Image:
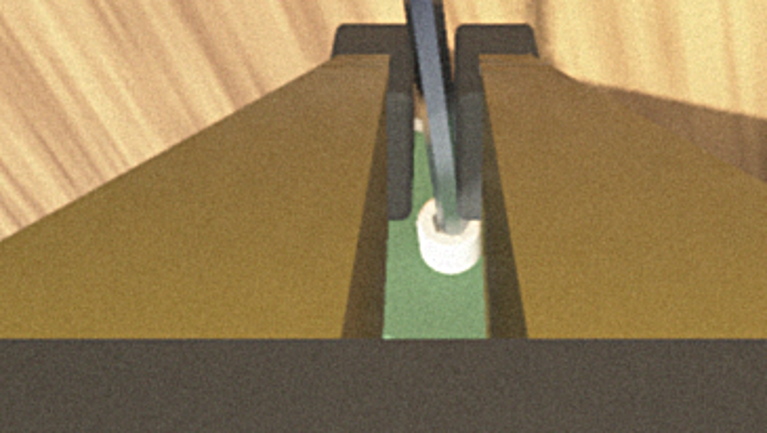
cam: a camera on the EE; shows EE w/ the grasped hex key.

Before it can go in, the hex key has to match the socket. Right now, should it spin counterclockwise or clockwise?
clockwise

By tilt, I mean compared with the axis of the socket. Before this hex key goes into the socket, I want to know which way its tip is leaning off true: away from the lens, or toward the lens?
Away from the lens

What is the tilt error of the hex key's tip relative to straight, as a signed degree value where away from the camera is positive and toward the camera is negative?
+2°

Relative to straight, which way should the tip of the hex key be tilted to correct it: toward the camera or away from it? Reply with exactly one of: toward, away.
toward
